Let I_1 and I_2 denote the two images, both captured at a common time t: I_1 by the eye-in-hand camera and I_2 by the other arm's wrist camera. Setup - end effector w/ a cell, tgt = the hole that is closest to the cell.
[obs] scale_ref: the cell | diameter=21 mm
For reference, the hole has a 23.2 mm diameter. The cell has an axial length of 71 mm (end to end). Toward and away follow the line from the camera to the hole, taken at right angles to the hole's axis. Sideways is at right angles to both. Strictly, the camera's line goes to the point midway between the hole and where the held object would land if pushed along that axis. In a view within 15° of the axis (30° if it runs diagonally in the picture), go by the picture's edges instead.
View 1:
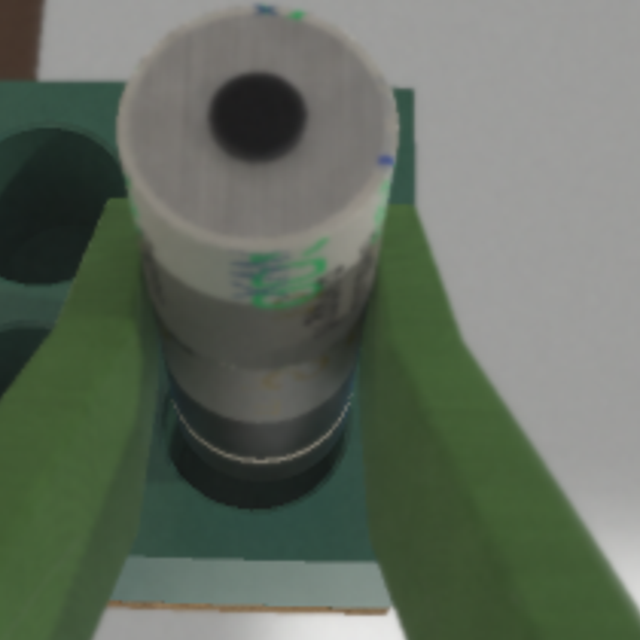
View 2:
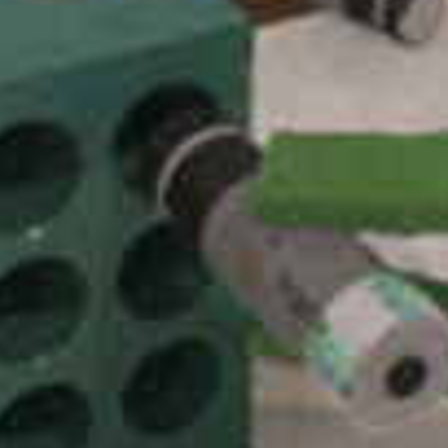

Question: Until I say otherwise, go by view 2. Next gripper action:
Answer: Shift the cell 0.9 mm farther from the camera. Then push it straight in.
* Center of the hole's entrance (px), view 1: (254, 418)
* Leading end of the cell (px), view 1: (261, 397)
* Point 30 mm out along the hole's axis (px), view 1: (254, 338)
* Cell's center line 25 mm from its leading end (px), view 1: (260, 326)
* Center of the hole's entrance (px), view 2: (169, 141)
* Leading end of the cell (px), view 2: (187, 156)
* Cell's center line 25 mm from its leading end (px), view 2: (255, 224)
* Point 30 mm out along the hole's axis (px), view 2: (248, 218)
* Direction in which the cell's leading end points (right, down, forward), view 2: [-0.46, -0.37, 0.80]
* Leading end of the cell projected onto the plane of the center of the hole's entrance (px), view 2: (167, 137)
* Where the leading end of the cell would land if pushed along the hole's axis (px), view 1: (261, 416)
